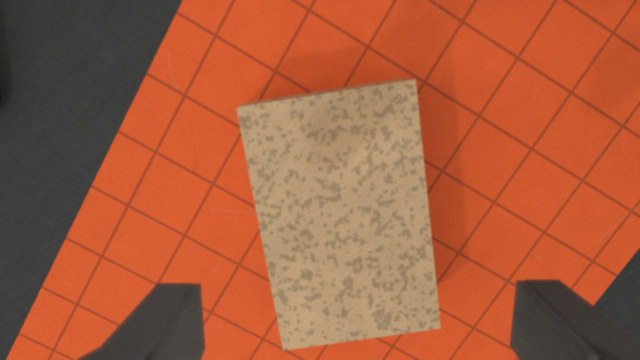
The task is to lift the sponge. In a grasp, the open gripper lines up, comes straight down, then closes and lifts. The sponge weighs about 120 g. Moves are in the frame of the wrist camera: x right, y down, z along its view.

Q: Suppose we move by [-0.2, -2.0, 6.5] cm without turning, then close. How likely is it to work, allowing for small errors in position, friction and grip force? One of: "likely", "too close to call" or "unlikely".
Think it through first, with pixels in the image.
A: Open fingertips: [239, 215] and [436, 213]
Their height above the table: 1.4 cm
Way in: clear.
The fingers overlap it by 1.3 cm from their tips.
Width at the pads: 6.3 cm
Once gripped, the pads press on it about 10° from head-on.
Weight: about 120 g
Center of mass: [342, 213], 0.0 cm horizontally from the middle of where it's gripped
The pads can hold that.
Answer: likely

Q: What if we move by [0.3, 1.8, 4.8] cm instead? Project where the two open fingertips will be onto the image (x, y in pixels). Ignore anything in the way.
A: [245, 327] and [463, 325]

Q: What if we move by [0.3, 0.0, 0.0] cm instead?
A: [214, 316] and [523, 313]
